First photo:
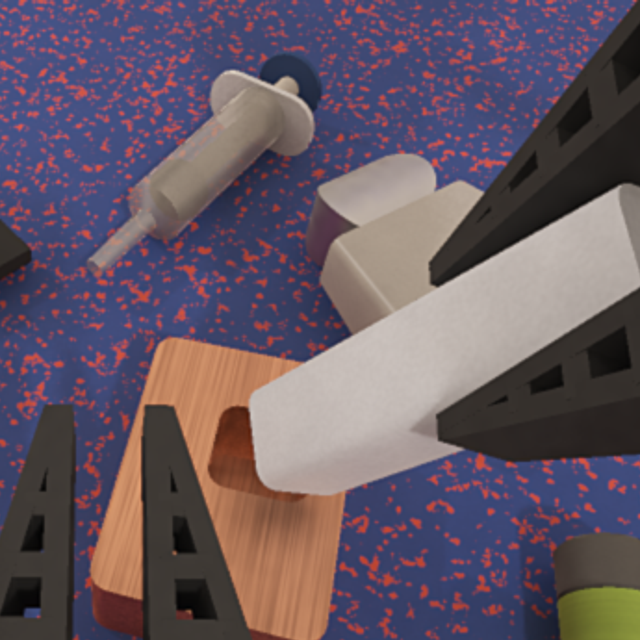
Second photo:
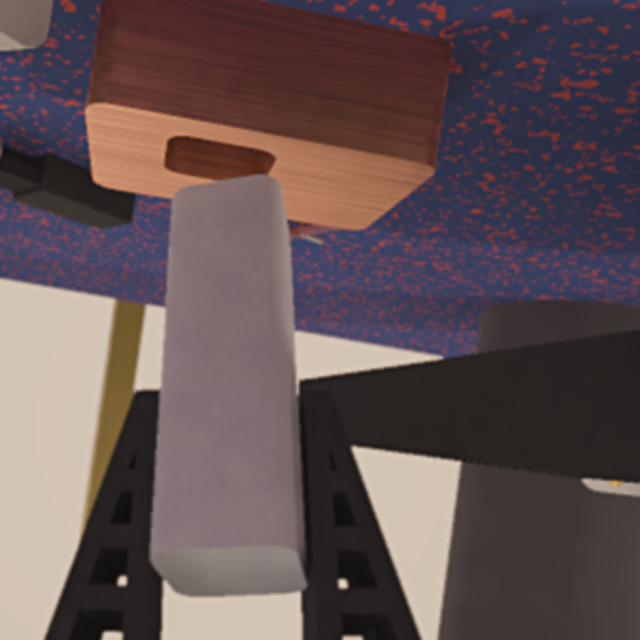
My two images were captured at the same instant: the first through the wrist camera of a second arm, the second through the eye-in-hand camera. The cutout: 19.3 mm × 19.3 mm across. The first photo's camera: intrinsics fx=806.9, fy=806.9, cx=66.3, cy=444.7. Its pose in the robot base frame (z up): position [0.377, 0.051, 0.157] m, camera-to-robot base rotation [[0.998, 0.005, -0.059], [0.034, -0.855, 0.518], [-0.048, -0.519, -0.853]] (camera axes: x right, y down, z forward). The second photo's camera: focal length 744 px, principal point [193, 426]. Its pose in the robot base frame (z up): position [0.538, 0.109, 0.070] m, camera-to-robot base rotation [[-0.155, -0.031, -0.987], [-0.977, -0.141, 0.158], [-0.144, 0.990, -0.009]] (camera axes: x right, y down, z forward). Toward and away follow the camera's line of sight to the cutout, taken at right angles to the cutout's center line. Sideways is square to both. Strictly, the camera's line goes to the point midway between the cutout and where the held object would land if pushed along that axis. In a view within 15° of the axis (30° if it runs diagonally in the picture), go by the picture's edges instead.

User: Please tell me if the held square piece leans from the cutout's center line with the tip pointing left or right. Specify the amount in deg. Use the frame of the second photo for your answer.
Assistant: 5° left

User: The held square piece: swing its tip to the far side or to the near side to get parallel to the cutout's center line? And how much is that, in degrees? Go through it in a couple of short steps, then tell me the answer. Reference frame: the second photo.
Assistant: If it were straight, the held square piece would be seen about 74° from end-on
It's seen about 44° from end-on
Its tail end leans 74 - 44 = 30° to the near side, so its tip points to the far side
So: 30° to the near side

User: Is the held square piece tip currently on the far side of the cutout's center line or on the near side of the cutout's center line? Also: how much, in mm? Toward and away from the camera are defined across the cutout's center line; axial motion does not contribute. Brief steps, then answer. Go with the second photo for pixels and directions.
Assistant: The second photo: tip at [232, 221], cutout at [217, 162]
The first photo: tip at [295, 442], cutout at [263, 452]
Let g be the gap along the axis, d the offset away from the second photo's camera, and s the offset to the right in the second photo
s ≈ 4.2 mm
In the second photo it looks 9.3 mm out along the axis: 0.94 g + 0.34 d - 0.01 s = 9.3
In the first photo it looks 4.8 mm across the axis (right is positive): -0.98 d + 0.18 s = 4.8
Solving: g = 11.4 mm, d = -4.1 mm
So: 4.1 mm to the near side

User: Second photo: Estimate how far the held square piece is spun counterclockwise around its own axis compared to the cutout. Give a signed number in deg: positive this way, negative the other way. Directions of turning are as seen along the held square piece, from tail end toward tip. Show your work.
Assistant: Across its tip, its midline runs from [180, 229] to [286, 213]
Matched to the cutout, that would run from [179, 214] to [284, 228]
So it's rolled about 22° counterclockwise
So: 22

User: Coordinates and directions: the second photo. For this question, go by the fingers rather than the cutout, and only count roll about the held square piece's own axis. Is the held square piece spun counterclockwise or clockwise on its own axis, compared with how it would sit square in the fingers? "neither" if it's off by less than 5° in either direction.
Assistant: Counterclockwise

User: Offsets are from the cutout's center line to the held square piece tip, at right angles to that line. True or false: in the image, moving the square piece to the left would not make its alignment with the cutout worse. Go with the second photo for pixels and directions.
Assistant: True

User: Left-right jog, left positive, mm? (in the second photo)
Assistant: 4.2 mm

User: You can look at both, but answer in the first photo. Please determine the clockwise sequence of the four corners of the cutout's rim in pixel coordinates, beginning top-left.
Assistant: [223, 401], [320, 422], [306, 506], [203, 482]

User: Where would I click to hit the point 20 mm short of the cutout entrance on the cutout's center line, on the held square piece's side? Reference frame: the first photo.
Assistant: [281, 393]

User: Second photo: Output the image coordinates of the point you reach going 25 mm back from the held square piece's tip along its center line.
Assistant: [232, 335]

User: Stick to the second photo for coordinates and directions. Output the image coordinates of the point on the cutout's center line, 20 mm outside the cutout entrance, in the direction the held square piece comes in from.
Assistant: [201, 271]

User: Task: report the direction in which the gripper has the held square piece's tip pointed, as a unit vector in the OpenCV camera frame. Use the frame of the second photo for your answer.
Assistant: [0.03, -0.86, 0.51]

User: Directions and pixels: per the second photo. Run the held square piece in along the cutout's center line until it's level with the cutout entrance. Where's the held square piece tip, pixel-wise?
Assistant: [242, 157]

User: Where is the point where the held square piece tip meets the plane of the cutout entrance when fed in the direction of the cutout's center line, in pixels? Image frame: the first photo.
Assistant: [283, 473]
